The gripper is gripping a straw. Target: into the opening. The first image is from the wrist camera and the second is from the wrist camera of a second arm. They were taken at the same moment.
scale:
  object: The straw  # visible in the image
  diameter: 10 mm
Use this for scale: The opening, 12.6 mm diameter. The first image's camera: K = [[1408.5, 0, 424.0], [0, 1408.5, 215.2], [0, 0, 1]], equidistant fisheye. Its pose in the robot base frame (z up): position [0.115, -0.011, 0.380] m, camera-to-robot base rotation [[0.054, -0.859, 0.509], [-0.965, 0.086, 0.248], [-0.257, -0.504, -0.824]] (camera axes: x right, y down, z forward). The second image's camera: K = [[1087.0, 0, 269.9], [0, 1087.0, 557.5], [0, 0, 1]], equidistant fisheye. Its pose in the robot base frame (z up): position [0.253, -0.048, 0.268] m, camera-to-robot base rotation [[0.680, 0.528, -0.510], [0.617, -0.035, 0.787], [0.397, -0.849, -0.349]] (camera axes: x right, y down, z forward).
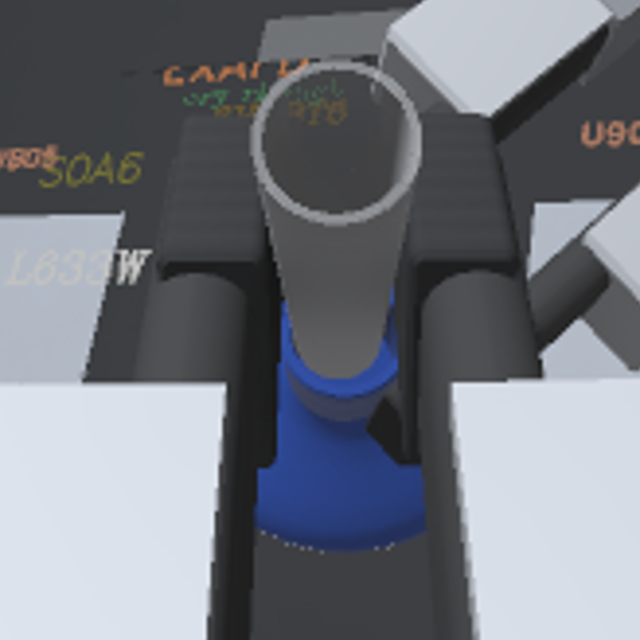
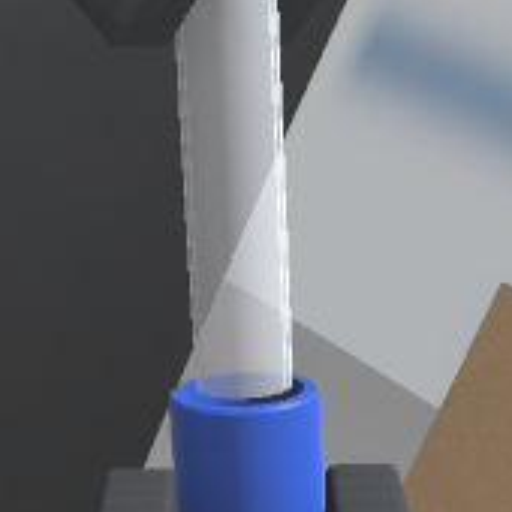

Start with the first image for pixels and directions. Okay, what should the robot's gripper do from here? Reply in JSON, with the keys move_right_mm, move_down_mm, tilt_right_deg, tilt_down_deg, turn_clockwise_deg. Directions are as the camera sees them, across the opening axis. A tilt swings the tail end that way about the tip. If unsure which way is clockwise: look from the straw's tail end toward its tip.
{"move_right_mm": 0.8, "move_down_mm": -0.6, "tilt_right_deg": 0, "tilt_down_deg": 0, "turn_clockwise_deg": 0}
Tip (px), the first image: (338, 336)
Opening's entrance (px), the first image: (345, 331)
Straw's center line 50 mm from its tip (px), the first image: (337, 248)
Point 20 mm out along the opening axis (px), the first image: (345, 303)
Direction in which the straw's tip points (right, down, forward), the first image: [-0.06, 0.22, 0.97]
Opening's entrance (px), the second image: (243, 389)
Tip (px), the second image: (244, 385)
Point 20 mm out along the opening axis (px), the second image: (233, 195)
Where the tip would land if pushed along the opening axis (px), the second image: (244, 386)
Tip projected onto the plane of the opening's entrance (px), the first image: (338, 336)
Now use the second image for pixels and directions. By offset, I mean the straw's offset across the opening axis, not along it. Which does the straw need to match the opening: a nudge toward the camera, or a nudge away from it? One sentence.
It needs a nudge toward the camera.
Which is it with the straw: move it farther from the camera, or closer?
Move it closer to the camera, 1 mm.
